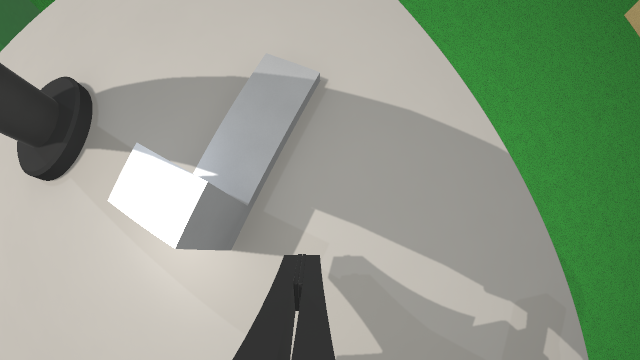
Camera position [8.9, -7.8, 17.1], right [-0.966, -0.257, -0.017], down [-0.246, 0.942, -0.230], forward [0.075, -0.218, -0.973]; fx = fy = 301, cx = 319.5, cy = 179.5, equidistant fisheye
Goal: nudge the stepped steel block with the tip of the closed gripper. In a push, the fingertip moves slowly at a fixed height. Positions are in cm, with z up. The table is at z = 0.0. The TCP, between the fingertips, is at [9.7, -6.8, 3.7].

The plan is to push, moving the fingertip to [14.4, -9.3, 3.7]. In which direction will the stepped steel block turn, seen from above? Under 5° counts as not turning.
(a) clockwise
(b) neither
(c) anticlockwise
b
